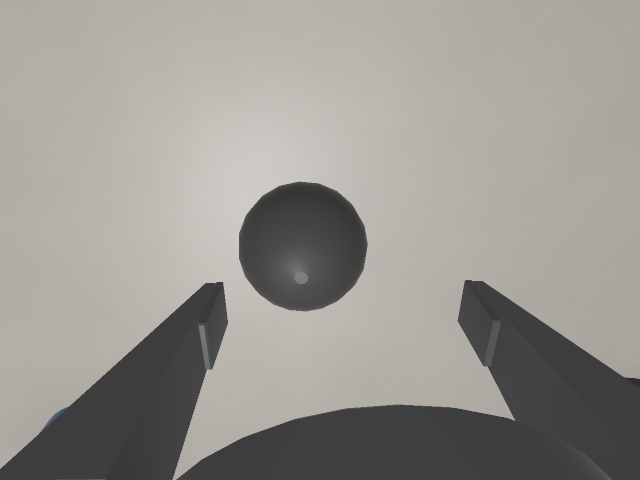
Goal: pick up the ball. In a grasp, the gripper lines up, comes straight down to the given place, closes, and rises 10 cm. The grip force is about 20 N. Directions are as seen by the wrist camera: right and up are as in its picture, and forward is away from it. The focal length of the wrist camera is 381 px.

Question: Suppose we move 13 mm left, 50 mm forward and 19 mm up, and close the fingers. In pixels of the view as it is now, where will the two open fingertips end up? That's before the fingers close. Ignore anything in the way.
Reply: [225, 246] and [395, 245]

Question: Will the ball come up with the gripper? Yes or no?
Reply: Yes

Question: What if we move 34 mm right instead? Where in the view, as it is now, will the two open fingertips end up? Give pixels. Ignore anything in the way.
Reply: [323, 302] and [556, 300]

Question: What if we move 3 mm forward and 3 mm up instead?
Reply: [228, 293] and [457, 291]
